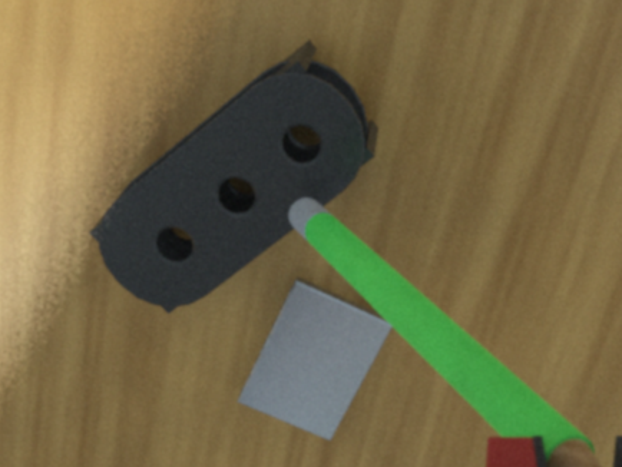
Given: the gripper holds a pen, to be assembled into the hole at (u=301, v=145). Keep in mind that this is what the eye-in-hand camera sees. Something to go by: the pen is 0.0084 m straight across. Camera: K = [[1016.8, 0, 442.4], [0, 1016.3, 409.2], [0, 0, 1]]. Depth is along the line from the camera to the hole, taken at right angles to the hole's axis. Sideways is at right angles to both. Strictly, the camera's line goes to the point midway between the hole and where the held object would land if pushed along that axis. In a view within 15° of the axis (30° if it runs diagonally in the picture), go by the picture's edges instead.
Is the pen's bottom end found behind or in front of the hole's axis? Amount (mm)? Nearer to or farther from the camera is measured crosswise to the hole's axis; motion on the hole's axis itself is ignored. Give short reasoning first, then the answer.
Leading end at (304, 213), hole at (301, 145)
Gap along the axis ≈ 8.8 mm
Pushed straight in, it lands at (308, 202)
Its miss has a component of 50.6 px away from the viewer
Scale that way ≈ 3.86 px/mm
Offset = 50.6 / 3.86 = 13.1 mm
=> behind, 13.1 mm
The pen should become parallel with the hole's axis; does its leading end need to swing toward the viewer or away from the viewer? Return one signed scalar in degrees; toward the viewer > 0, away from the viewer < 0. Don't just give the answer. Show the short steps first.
Leading end at (304, 213)
50 mm back along its center line: (373, 278)
If it were straight, that would be at (279, 296)
The difference has a component of 40.9 px toward the viewer
At about 4.49 px/mm, that's 40.9 / 4.49 = 9.1 mm
Its tail end leans asin(9.1 / 50) = 10° that way, so its leading end points away from the viewer
=> 10
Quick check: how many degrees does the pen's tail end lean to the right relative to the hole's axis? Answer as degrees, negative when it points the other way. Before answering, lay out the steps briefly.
Leading end at (304, 213)
50 mm back along its center line: (373, 278)
If it were straight, that would be at (279, 296)
The difference has a component of 83.4 px to the right
At about 4.94 px/mm, that's 83.4 / 4.94 = 16.9 mm
Its tail end leans asin(16.9 / 50) = 20° that way, so its leading end points to the left
=> 20
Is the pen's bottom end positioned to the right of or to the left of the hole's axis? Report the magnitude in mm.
right, 6.0 mm
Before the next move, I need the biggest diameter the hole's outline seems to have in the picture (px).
39 px
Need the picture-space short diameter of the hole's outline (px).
37 px
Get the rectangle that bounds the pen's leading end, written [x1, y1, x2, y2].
[291, 200, 316, 226]
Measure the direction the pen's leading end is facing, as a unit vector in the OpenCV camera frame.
[-0.40, -0.42, 0.81]
